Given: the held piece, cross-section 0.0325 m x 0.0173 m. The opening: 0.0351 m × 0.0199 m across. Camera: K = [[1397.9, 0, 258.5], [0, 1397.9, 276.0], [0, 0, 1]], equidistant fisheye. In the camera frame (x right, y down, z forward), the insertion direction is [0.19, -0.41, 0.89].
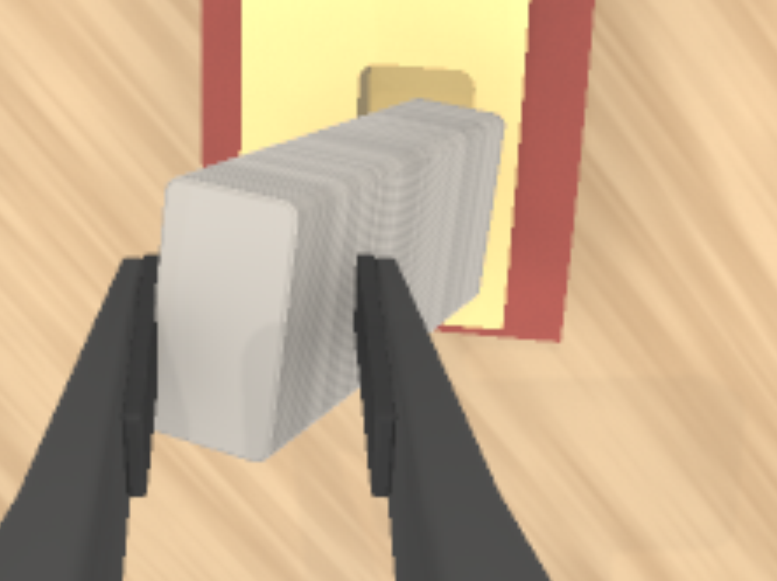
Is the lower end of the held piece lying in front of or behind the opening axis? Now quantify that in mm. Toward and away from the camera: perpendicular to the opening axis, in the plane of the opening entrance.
Behind, 3 mm
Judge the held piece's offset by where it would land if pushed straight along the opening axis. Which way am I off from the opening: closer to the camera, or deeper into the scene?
Deeper into the scene.
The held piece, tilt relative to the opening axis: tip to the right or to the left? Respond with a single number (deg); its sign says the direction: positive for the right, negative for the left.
17
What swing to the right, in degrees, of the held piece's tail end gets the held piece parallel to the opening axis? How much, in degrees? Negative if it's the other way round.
17
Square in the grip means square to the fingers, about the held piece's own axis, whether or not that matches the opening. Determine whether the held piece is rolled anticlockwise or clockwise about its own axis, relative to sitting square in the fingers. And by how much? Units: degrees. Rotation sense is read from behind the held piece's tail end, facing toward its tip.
Clockwise, 7 degrees
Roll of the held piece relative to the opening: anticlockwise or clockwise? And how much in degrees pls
Clockwise, 3 degrees
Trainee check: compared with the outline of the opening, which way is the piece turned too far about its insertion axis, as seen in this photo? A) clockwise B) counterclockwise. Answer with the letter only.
A
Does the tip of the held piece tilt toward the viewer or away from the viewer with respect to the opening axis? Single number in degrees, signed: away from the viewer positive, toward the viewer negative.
6
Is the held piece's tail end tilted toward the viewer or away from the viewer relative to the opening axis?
Toward
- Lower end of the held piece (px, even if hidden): (445, 198)
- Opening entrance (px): (412, 164)
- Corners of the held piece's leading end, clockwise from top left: (413, 99), (504, 117), (476, 296), (389, 275)
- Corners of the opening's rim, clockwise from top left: (359, 62), (476, 71), (463, 262), (351, 252)
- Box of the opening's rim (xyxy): [351, 62, 476, 262]
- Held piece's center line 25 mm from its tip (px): (392, 227)
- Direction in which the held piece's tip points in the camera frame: [0.44, -0.23, 0.87]
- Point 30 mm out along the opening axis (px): (394, 229)
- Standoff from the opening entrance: 5 mm
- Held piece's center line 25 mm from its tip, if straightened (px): (434, 256)
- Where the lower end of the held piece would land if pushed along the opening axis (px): (447, 188)
